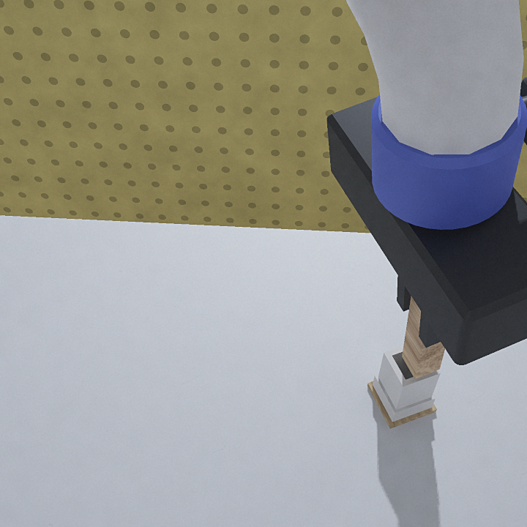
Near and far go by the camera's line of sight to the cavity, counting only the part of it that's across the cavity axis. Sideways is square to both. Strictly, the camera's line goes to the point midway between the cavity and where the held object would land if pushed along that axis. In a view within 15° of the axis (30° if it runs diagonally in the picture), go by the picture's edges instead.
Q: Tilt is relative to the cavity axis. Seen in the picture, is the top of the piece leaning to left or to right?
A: left
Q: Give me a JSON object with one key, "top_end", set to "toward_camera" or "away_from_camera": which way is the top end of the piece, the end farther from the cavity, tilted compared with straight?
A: {"top_end": "toward_camera"}
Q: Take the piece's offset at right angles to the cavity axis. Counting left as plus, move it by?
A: 5.7 mm
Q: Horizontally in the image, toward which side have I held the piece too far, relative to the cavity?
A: The right.
